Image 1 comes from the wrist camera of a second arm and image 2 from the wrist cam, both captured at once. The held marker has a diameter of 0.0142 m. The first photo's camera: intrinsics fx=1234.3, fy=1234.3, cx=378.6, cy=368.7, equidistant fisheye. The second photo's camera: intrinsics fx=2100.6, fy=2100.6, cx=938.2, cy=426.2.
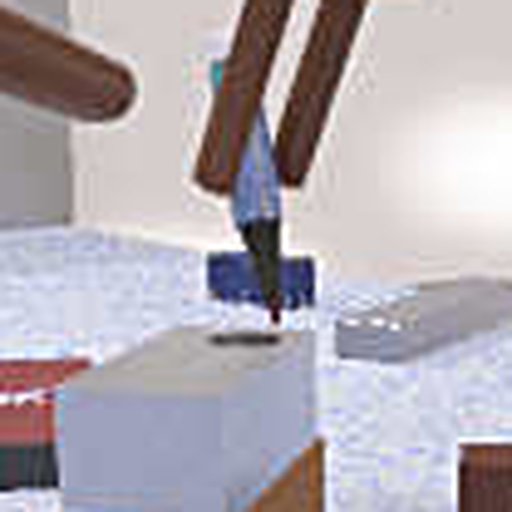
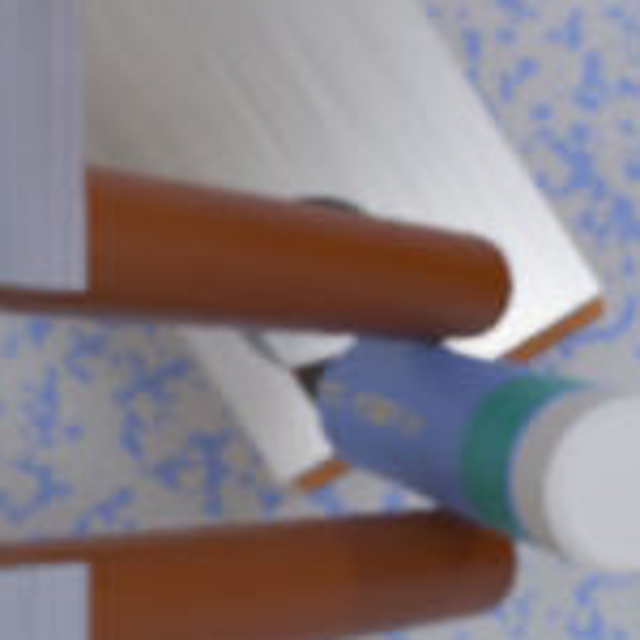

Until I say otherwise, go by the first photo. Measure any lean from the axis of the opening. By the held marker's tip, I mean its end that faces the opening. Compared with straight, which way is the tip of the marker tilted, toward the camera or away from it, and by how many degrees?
Toward the camera, 22.6°
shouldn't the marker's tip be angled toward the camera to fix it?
no
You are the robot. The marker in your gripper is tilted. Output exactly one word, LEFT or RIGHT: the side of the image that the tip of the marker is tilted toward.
RIGHT
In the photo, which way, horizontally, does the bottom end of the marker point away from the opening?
Right
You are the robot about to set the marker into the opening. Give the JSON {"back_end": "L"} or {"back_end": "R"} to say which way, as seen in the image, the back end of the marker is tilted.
{"back_end": "L"}
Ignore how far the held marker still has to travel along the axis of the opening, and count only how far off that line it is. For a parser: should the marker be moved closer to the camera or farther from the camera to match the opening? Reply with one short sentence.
It should be moved closer to the camera.
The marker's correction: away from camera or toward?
Toward the camera.
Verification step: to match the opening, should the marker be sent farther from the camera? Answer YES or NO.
NO
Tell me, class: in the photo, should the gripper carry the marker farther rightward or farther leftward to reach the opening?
It should carry it farther leftward.
